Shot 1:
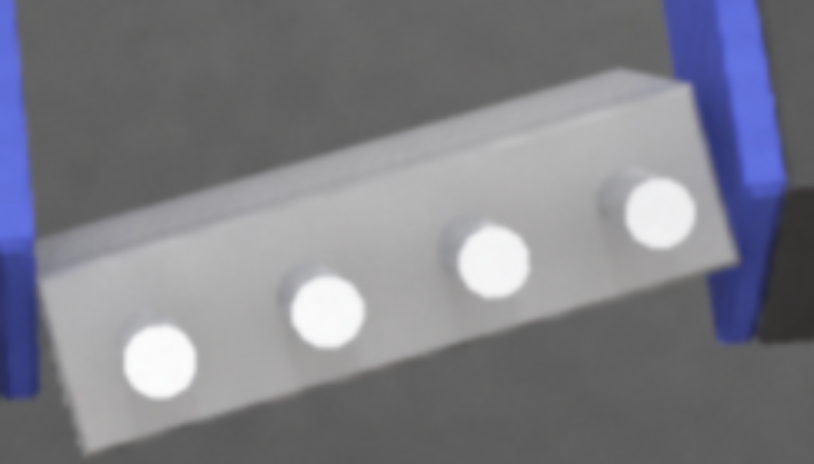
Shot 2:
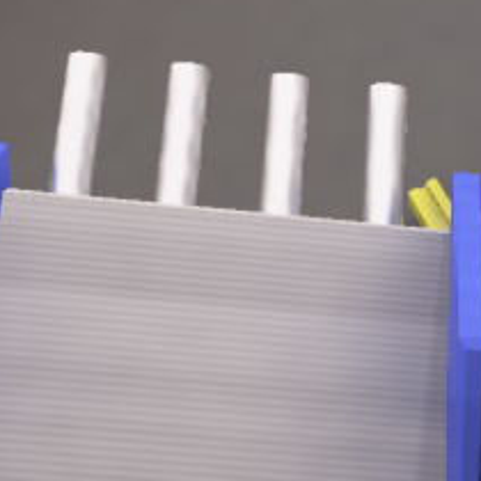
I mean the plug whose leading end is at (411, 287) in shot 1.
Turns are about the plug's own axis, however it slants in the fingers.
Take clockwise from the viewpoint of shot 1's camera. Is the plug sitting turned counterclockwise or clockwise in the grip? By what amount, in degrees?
Counterclockwise, 12°
